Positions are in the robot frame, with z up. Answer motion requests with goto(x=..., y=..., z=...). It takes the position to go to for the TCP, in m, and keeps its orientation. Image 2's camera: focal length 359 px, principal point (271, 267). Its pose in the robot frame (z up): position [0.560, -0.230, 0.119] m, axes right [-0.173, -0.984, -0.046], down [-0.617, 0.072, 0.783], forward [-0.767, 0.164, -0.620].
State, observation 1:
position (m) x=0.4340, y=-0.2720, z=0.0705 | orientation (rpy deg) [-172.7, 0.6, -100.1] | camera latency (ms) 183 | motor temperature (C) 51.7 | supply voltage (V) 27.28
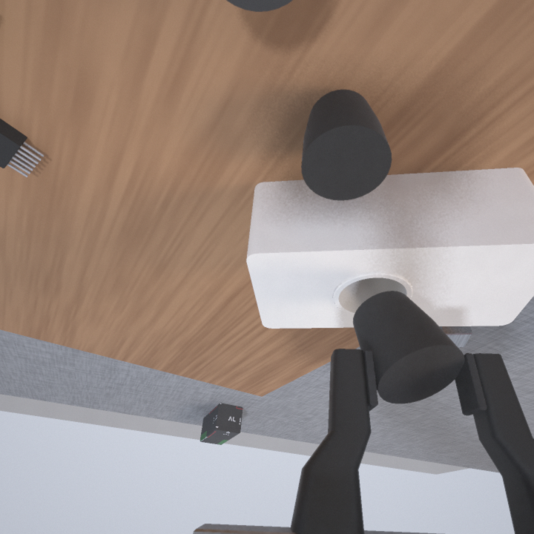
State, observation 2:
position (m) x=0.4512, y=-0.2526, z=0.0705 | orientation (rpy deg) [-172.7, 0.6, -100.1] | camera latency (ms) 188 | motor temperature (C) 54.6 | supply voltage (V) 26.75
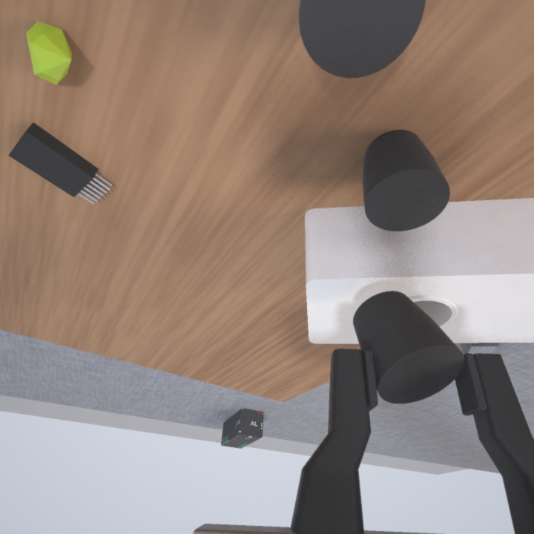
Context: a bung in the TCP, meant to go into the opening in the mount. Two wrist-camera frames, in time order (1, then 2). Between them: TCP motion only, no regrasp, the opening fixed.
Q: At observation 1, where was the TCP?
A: x=0.4340, y=-0.2720, z=0.0705
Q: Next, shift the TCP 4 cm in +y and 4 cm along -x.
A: goto(x=0.4112, y=-0.2126, z=0.0705)
